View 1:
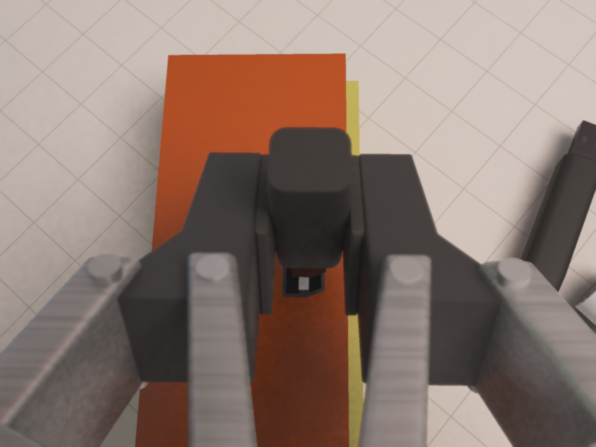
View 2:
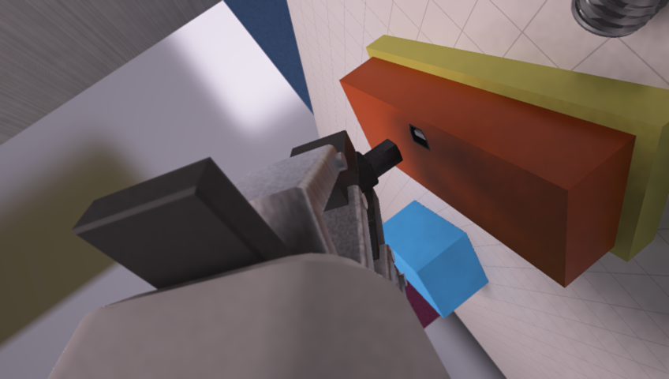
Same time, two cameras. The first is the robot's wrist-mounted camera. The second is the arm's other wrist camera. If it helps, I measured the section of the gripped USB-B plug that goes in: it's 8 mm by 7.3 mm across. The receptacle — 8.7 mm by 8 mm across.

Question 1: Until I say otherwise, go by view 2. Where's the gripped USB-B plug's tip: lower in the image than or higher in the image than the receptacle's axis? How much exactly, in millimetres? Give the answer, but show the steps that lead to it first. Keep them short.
Tip at (394, 148), receptacle at (418, 136)
Gap along the axis ≈ 10.1 mm
Pushed straight in, it lands at (416, 132)
Its miss has a component of 4.7 px up in the image
Scale that way ≈ 2.69 px/mm
Offset = 4.7 / 2.69 = 1.7 mm
So: Higher, 1.7 mm
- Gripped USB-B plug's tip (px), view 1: (309, 259)
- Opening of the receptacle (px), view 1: (303, 275)
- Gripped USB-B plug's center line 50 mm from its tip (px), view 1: (310, 163)
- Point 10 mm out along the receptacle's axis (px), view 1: (302, 264)
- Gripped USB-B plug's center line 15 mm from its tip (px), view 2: (361, 171)
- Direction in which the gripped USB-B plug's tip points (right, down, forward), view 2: [0.82, -0.56, 0.09]
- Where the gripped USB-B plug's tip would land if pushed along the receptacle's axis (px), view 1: (310, 271)

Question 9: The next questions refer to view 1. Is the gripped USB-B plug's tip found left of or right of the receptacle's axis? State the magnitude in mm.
Right, 1.5 mm

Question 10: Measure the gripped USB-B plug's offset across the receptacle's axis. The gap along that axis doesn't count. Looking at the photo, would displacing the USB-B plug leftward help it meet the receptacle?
Yes
